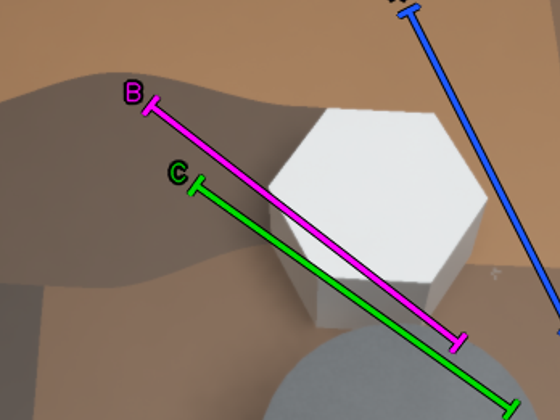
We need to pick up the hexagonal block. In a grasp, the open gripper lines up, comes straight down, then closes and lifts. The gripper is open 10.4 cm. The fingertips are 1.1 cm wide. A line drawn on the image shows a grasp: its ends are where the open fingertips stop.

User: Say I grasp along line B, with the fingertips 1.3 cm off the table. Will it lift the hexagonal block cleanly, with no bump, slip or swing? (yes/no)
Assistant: yes
